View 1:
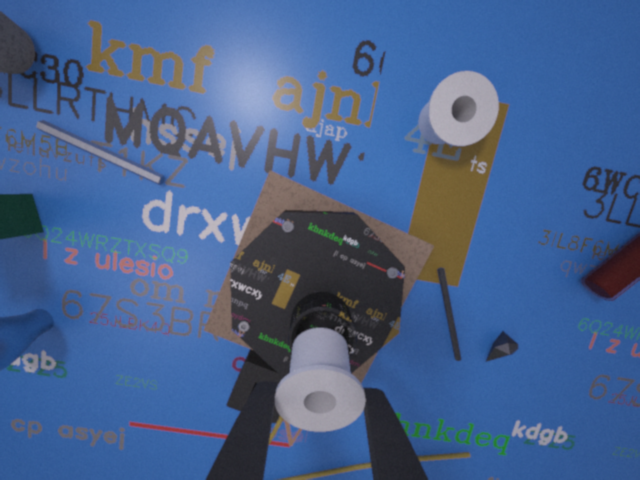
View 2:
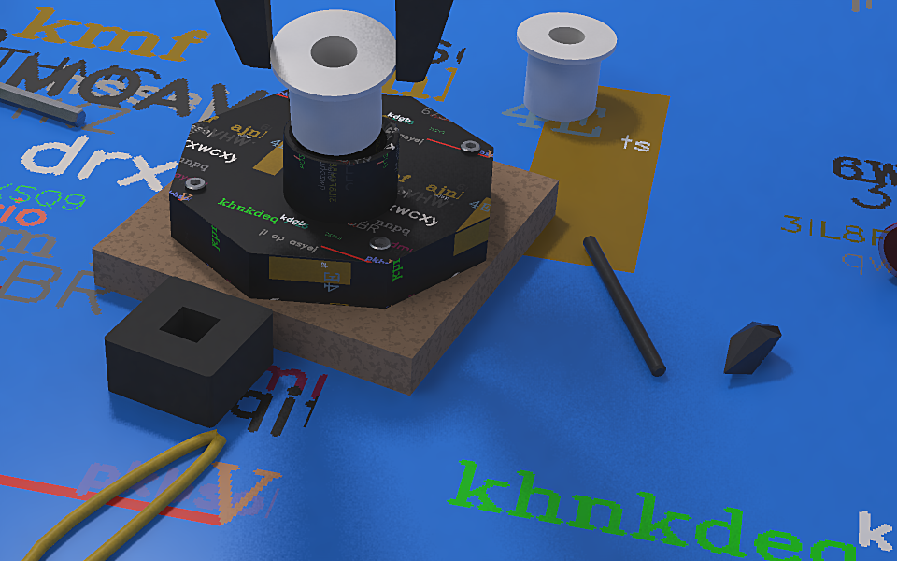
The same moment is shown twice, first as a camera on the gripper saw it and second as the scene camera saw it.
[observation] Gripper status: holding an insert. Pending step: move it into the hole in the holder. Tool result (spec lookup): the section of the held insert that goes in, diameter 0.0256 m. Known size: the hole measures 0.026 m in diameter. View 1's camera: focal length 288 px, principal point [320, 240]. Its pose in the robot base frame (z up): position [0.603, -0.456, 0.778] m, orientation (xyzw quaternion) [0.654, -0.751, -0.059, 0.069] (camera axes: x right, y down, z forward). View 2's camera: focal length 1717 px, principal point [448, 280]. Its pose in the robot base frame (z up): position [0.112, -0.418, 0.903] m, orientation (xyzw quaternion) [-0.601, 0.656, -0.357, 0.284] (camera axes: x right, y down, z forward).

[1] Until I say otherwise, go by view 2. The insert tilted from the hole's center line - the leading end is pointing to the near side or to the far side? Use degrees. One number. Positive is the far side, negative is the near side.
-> 14

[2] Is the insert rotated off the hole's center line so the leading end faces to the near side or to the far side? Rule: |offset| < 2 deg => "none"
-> Far side

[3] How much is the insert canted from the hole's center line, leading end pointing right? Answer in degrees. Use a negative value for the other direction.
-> 2

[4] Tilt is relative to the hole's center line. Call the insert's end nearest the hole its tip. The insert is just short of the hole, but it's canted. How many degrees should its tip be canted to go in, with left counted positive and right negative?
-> +2°

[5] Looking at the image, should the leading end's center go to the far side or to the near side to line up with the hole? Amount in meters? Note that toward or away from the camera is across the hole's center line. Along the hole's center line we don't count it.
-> Far side, 0.0025 m

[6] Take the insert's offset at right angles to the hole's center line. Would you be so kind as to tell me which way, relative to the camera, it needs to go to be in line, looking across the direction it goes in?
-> Away from the camera

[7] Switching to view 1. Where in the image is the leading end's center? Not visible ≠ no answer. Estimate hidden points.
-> [320, 349]

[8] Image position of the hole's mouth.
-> [322, 339]

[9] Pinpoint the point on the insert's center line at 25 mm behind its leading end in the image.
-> [320, 398]

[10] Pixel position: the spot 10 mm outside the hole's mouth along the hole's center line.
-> [323, 351]

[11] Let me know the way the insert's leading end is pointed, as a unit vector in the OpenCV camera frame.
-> [0.00, -0.41, 0.91]

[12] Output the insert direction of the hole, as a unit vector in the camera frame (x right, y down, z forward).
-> [-0.03, -0.18, 0.98]

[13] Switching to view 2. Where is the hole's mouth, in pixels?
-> [341, 132]

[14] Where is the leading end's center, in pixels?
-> [336, 123]

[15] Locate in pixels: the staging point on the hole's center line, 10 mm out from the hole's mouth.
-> [342, 101]

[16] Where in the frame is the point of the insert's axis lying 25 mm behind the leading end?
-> [334, 56]

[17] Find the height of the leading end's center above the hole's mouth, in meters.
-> 0.0043 m

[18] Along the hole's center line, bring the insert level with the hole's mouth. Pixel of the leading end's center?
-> [336, 136]

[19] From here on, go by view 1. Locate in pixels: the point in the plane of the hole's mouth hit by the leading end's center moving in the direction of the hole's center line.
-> [319, 344]

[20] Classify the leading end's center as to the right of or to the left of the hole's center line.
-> Left

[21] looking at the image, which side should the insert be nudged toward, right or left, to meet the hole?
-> right
